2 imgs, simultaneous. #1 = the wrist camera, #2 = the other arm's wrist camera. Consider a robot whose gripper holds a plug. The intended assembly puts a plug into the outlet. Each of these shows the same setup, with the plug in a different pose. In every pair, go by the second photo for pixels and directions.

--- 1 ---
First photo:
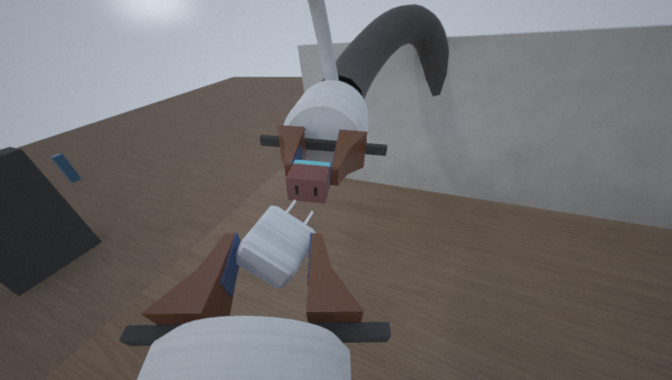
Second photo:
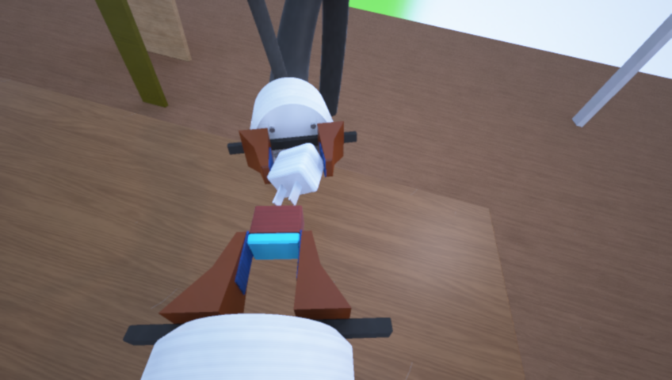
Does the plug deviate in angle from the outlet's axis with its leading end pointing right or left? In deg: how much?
Left, 11°
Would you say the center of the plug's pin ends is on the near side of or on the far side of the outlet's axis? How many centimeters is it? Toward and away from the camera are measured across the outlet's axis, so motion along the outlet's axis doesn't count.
Far side, 0.43 cm
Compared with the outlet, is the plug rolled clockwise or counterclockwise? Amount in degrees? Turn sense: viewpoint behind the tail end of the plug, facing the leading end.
Clockwise, 26°
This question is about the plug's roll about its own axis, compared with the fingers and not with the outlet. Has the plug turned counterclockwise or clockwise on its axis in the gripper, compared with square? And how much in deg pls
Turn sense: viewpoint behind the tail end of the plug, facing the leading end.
Clockwise, 26°
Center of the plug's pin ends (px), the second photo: x=283, y=204
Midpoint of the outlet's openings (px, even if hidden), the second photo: x=280, y=215
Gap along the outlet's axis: 1.23 cm

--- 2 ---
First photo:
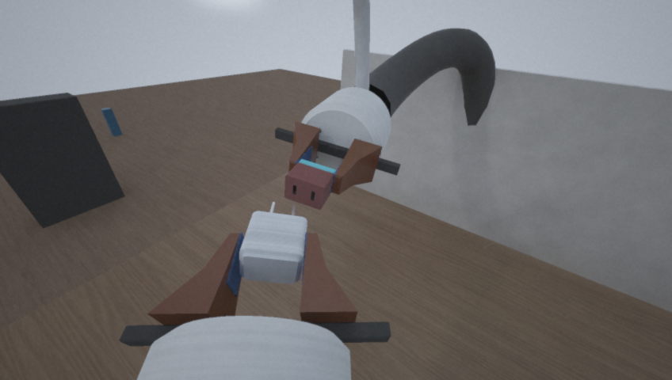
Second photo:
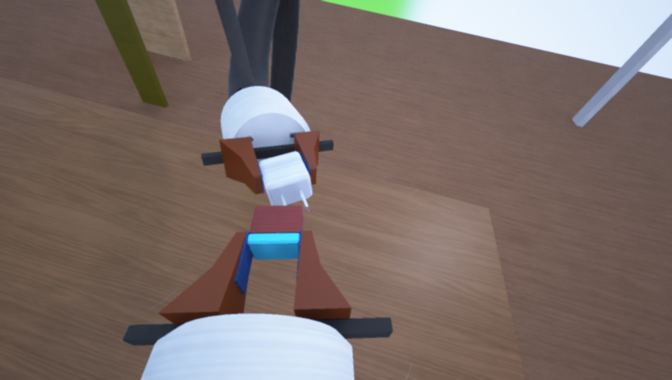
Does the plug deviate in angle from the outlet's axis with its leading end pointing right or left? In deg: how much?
Right, 20°
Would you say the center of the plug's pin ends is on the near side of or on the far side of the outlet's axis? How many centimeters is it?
Far side, 0.68 cm
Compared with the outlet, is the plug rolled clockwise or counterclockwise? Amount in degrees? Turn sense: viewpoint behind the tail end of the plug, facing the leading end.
Clockwise, 3°
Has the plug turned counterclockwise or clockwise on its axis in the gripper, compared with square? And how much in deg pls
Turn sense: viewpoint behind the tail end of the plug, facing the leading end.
Clockwise, 10°
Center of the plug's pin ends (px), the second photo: x=298, y=212
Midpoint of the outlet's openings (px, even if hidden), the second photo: x=280, y=215
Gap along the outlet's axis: 0.90 cm
